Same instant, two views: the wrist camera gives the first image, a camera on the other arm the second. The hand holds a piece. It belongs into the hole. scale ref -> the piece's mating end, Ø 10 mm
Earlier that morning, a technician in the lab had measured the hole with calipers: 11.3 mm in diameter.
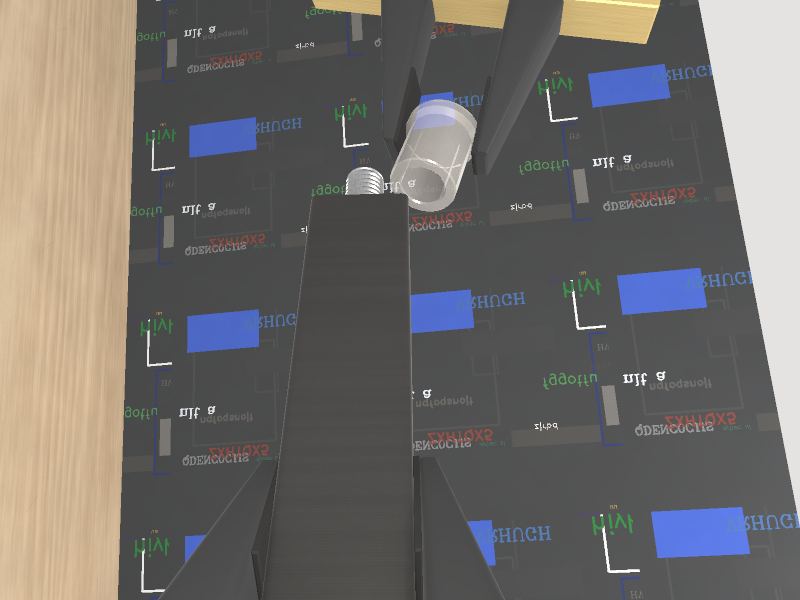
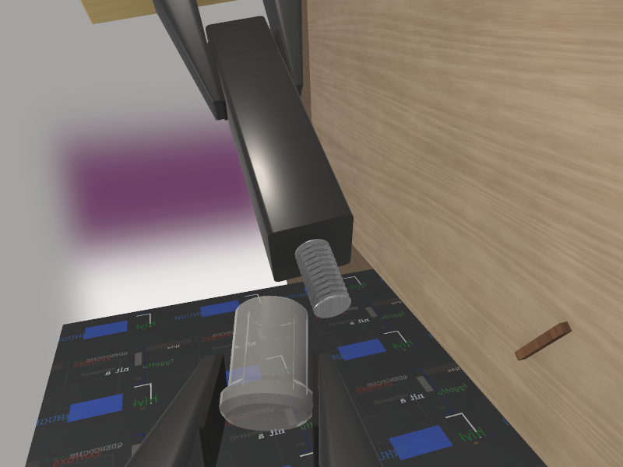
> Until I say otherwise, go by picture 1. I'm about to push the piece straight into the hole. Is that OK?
No. Tilt the piece's back end 15° left and 6° to the far side, pivoting on its tip. Move the piece 14 mm right and 5 mm to the near side. Then slide it straight in.
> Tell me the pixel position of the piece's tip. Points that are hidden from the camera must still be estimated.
(365, 181)
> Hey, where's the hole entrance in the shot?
(422, 186)
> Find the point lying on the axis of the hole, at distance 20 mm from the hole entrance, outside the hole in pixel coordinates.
(401, 240)
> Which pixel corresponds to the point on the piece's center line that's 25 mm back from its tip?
(361, 250)
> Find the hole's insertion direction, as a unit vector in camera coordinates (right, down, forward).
[0.27, -0.75, 0.61]
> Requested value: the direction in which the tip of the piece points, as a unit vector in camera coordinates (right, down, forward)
[0.00, -0.76, 0.65]
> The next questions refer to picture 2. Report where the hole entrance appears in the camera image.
(271, 313)
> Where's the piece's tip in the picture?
(332, 307)
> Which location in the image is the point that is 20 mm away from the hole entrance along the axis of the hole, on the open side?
(274, 247)
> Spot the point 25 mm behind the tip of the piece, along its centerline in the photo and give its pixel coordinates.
(305, 230)
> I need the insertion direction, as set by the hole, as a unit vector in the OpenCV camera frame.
[0.01, 0.79, -0.62]
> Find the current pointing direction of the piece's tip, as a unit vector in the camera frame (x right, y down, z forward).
[0.28, 0.76, -0.59]
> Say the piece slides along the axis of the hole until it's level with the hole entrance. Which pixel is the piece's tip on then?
(333, 312)
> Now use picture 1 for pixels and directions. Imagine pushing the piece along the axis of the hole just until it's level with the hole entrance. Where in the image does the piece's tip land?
(366, 177)
